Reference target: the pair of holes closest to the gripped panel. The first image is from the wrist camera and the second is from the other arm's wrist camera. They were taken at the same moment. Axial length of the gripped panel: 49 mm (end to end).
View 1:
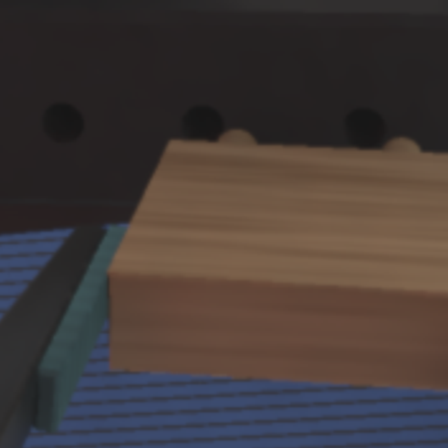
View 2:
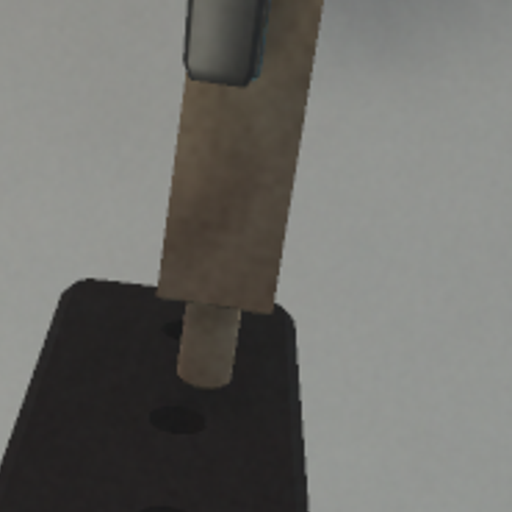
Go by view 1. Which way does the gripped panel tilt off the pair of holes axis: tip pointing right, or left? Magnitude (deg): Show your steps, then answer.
Tip at (319, 151)
30 mm back along its center line: (300, 249)
If it were straight, that would be at (303, 245)
The difference has a component of 2.0 px left
At about 7.99 px/mm, that's 2.0 / 7.99 = 0.3 mm
Its tail end leans asin(0.3 / 30) = 1° that way, so its tip points right
Final answer: Right, 1°
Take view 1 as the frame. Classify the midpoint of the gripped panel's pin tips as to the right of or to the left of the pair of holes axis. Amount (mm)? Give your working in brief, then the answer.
Tip at (319, 151), pair of holes at (282, 126)
Gap along the axis ≈ 2.7 mm
Pushed straight in, it lands at (320, 144)
Its miss has a component of 40.3 px right
Scale that way ≈ 6.65 px/mm
Offset = 40.3 / 6.65 = 6.1 mm
Final answer: Right, 6.1 mm
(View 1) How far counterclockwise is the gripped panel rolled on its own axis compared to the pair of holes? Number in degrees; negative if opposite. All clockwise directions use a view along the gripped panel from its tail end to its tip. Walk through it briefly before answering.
Across its tip, its midline runs from (218, 146) to (421, 156)
Matched to the pair of holes, that would run from (218, 148) to (421, 153)
So it's rolled about 2° clockwise
Final answer: -2
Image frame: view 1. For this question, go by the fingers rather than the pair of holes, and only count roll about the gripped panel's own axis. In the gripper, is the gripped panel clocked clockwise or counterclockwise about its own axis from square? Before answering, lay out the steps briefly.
Across its tip, its midline runs from (218, 146) to (421, 156)
Square in the fingers, that would run from (218, 136) to (420, 166)
So it's rolled about 6° counterclockwise
Final answer: Counterclockwise
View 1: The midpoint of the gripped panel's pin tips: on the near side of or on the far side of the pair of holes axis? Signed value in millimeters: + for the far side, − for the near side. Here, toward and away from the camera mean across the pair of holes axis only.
+1.5
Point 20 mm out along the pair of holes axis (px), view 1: (269, 182)
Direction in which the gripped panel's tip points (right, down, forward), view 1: [0.07, -0.27, 0.96]
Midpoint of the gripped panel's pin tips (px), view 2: (209, 335)
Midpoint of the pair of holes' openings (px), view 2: (183, 372)
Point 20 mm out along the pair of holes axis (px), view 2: (202, 212)
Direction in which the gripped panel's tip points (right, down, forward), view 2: [-0.12, 0.94, 0.33]
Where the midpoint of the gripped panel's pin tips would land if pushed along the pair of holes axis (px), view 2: (207, 355)
